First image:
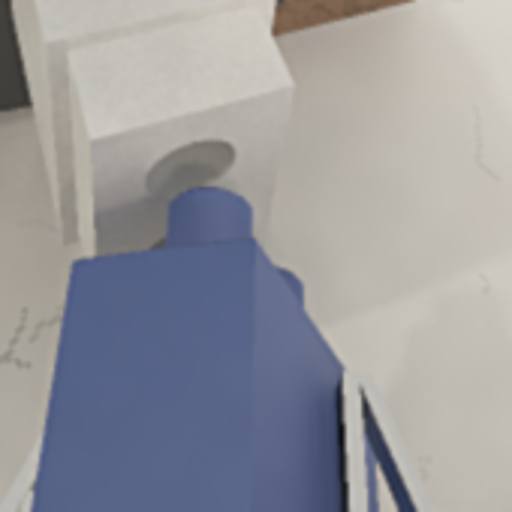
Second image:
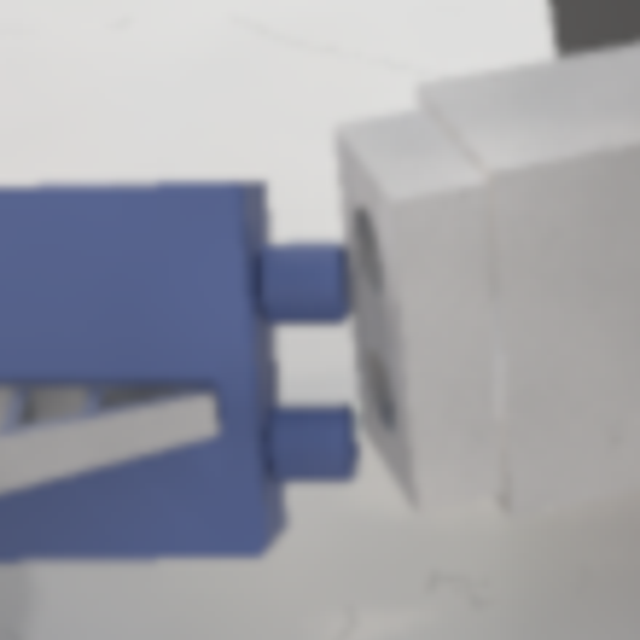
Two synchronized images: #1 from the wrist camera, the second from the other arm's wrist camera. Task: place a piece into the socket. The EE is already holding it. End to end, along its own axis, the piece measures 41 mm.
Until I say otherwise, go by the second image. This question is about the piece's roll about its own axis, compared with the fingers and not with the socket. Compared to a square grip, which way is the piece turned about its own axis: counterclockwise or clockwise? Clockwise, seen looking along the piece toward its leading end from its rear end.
counterclockwise
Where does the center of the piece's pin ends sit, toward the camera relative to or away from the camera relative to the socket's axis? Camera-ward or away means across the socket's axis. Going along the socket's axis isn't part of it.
toward
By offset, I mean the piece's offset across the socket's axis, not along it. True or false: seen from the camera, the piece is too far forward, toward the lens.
True
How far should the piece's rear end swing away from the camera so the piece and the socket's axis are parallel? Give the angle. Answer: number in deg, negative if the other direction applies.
-19
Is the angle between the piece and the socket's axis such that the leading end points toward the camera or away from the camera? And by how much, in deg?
19° toward
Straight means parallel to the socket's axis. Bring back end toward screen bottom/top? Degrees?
Toward screen bottom, 10°
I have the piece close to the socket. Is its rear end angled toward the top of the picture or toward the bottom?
Top
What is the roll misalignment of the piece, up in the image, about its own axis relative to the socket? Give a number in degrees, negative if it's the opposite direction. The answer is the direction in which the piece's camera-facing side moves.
24
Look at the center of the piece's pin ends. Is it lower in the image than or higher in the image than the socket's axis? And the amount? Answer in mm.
3.7 mm lower
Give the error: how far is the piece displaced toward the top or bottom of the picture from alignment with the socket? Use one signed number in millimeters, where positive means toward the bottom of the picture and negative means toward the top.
+3.7 mm
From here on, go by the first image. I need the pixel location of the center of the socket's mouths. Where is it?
(187, 210)
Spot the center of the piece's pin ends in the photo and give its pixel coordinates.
(239, 244)
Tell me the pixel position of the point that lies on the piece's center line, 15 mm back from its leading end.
(234, 406)
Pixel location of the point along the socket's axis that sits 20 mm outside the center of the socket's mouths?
(254, 416)
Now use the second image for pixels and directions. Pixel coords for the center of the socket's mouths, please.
(375, 323)
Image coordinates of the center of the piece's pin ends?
(351, 363)
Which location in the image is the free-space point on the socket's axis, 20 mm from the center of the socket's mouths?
(193, 360)
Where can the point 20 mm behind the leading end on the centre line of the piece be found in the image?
(163, 368)
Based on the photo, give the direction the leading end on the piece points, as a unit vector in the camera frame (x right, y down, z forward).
[1.00, -0.02, -0.02]
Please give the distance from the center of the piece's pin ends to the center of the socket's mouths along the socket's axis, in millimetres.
4.2
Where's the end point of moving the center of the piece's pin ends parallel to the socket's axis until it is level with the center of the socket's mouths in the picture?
(389, 355)
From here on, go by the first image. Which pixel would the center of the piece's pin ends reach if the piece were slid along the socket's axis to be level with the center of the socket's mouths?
(225, 207)
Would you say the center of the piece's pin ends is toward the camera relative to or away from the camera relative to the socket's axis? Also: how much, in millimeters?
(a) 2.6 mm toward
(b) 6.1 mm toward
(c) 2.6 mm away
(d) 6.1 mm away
c
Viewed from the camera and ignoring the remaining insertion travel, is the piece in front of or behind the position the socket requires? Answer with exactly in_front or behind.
behind
